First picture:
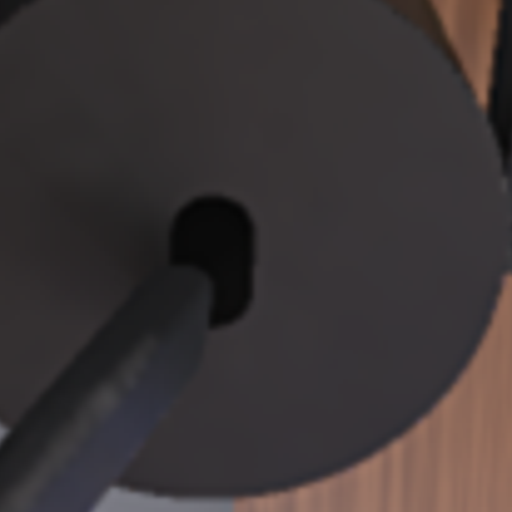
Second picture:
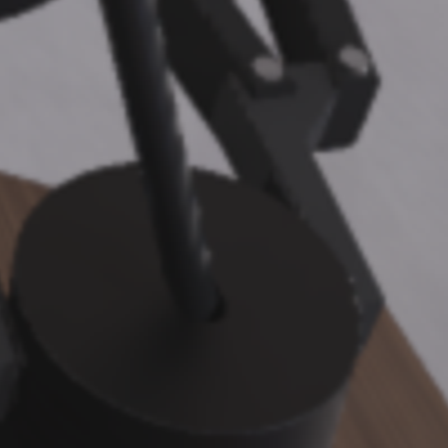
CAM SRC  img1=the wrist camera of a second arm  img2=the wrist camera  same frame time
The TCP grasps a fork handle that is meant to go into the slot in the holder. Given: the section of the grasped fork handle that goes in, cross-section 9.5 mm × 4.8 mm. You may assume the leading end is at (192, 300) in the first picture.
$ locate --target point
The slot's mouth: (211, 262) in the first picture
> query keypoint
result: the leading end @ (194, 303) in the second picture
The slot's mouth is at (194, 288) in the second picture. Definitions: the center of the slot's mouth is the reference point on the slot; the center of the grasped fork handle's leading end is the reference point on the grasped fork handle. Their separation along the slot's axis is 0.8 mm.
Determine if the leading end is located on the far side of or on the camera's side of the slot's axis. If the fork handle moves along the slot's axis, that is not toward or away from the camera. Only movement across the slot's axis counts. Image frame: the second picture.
Camera's side
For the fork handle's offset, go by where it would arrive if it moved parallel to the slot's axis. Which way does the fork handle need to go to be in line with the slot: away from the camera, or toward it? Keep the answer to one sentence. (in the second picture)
It needs to go away from the camera.
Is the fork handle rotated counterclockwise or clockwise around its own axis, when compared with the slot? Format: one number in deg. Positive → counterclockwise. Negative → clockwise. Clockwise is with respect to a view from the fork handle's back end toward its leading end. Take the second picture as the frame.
-1
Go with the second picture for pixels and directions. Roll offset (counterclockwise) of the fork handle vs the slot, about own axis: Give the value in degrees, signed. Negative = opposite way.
-1
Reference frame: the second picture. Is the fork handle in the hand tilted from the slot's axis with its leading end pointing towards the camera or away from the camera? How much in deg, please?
15 deg away
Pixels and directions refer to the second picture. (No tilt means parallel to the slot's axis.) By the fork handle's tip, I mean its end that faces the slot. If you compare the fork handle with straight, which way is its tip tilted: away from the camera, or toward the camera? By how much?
Away from the camera, 15 degrees
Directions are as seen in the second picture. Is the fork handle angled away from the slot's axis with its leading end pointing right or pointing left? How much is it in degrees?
14 deg right
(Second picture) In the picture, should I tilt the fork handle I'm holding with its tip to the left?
Yes
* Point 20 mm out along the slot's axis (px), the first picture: (209, 391)
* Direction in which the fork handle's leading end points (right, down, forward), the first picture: [0.40, -0.43, 0.81]
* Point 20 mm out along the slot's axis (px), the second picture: (220, 168)
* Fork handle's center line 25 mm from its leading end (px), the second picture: (165, 177)
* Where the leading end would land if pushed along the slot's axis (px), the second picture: (193, 307)
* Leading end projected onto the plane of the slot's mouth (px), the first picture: (192, 296)
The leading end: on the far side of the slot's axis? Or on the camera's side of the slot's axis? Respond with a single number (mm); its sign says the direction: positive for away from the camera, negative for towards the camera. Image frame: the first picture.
2.8
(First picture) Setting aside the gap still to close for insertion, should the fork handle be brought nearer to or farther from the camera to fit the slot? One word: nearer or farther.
nearer
